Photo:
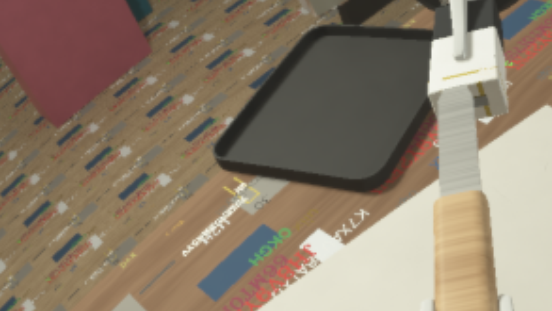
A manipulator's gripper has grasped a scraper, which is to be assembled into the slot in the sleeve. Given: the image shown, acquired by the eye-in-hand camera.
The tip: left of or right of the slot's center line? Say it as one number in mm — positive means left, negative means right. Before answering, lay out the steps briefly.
Tip at (454, 88), slot at (468, 103)
Gap along the axis ≈ 2.7 mm
Pushed straight in, it lands at (454, 83)
Its miss has a component of 14.0 px left
Scale that way ≈ 2.94 px/mm
Offset = 14.0 / 2.94 = 4.8 mm
Final answer: +4.8

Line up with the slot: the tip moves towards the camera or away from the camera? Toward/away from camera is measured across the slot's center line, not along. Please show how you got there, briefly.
Tip at (454, 88), slot at (468, 103)
Gap along the axis ≈ 2.7 mm
Pushed straight in, it lands at (454, 83)
Its miss has a component of 19.9 px towards the camera
Scale that way ≈ 2.38 px/mm
Offset = 19.9 / 2.38 = 8.4 mm
Final answer: away

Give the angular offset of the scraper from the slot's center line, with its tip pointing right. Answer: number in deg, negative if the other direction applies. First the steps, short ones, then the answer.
Tip at (454, 88)
50 mm back along its center line: (460, 183)
If it were straight, that would be at (451, 187)
The difference has a component of 8.7 px right
At about 3.56 px/mm, that's 8.7 / 3.56 = 2.4 mm
Its rear end leans asin(2.4 / 50) = 3° that way, so its tip points left
Final answer: -3

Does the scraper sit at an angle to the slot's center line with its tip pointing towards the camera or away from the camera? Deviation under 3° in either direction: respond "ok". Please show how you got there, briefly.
If it were straight, the scraper would be seen about 34° from end-on
It's seen about 32° from end-on
Its rear end leans 34 - 32 = 2° towards the camera, so its tip points away from the camera
Final answer: ok

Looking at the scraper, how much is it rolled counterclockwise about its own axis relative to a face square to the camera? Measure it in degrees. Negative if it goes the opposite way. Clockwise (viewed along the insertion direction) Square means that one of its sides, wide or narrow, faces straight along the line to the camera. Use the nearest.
+12
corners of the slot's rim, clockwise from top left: (447, 102), (486, 94), (489, 104), (451, 113)
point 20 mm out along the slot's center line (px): (468, 139)
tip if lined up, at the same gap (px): (468, 108)
